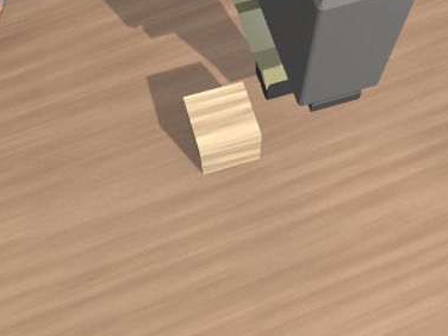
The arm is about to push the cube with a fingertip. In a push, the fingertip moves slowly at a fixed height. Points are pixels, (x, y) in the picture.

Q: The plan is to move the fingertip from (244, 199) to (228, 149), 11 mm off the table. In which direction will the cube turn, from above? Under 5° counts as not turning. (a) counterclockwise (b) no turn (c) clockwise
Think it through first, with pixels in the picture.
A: In the picture, it goes mostly up.
The center of mass is at (222, 128).
The push's line passes through the center of mass.
Pushing up, through the center of mass, slides it with almost no turn.
Answer: b
